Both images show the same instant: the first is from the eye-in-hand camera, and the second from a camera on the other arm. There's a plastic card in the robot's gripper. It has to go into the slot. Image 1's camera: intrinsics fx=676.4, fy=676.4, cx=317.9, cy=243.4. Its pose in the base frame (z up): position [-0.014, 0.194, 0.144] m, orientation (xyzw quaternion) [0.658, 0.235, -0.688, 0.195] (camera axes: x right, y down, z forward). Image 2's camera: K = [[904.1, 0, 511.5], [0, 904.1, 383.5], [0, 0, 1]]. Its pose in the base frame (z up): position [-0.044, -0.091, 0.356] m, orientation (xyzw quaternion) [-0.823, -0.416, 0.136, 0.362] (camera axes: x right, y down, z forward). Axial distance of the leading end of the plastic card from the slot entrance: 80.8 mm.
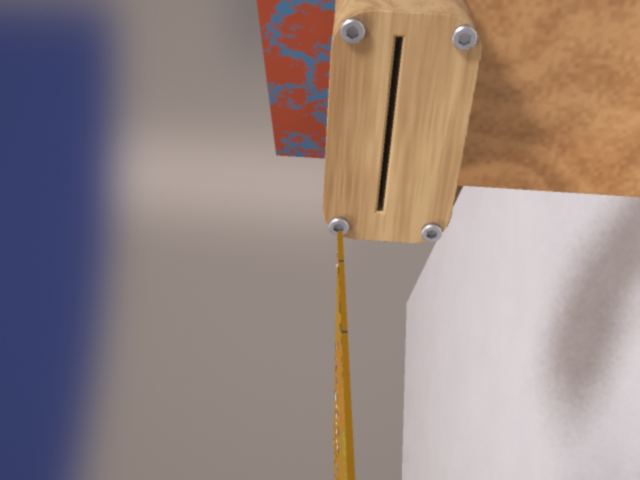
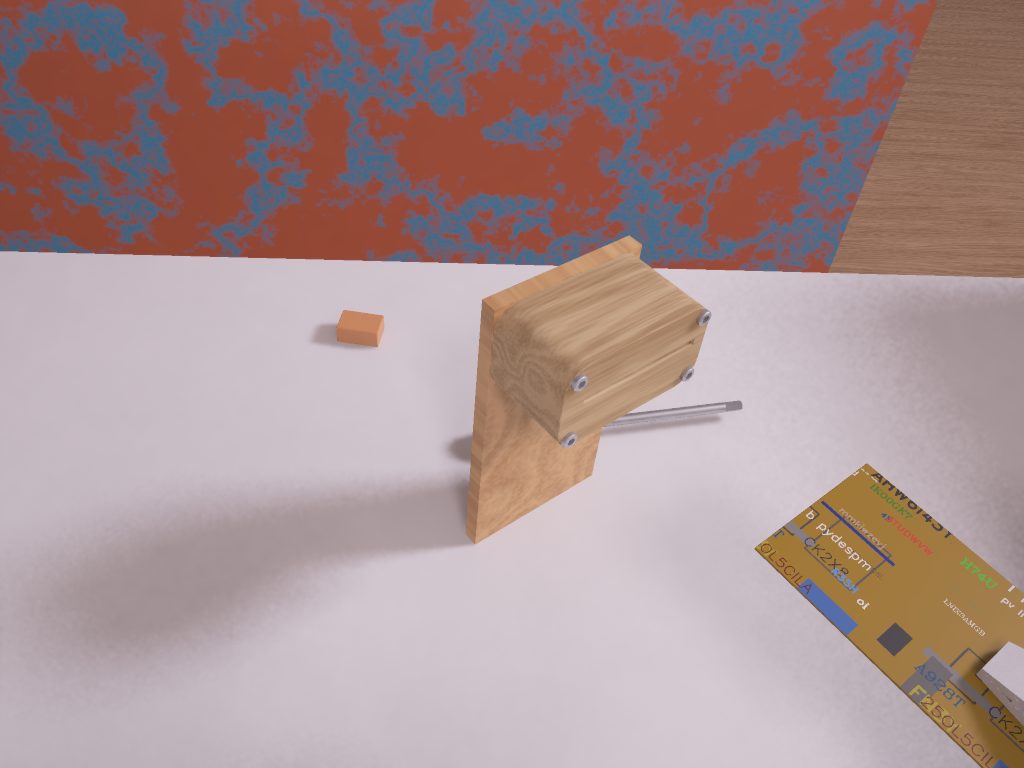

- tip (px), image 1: [337, 343]
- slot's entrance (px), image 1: [389, 132]
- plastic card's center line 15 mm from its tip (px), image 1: [339, 401]
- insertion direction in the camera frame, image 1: [0.06, -0.58, 0.81]
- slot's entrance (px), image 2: [641, 370]
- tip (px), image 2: [812, 504]
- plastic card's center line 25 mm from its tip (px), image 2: [878, 562]
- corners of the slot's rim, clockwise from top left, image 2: [586, 397], [692, 341], [691, 344], [585, 401]
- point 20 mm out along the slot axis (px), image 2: [680, 402]
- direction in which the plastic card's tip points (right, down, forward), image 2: [-0.61, -0.63, 0.48]
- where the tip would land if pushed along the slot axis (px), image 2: [632, 354]
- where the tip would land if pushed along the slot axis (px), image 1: [347, 151]
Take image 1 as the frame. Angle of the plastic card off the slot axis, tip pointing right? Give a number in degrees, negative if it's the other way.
-3.3
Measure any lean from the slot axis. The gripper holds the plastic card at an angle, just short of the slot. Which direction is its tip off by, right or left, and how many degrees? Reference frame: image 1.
Left, 3.3 degrees
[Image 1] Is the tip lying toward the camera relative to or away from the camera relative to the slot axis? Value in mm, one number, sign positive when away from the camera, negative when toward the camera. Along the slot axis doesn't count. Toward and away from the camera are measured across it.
6.2
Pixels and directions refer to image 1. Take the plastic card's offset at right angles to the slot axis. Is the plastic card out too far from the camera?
Yes
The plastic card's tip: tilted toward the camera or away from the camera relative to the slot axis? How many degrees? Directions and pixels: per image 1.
0.2 degrees toward
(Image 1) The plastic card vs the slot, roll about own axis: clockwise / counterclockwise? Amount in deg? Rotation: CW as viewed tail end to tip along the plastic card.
2.3 degrees counterclockwise
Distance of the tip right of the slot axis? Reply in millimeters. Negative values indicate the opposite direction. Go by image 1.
-12.2
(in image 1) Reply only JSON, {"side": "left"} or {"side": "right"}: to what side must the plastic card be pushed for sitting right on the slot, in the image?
{"side": "right"}
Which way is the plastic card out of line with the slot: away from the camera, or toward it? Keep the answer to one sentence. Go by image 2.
It is out of line toward the camera.
